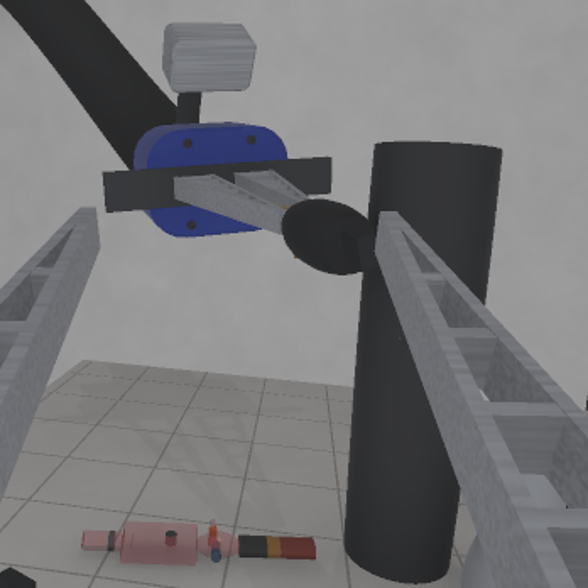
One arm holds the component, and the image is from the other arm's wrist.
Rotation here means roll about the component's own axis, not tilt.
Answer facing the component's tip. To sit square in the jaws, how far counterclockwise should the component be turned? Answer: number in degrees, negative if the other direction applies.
-9.9
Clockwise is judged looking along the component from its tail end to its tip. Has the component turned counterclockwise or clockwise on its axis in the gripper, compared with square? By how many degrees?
clockwise, 9.9°
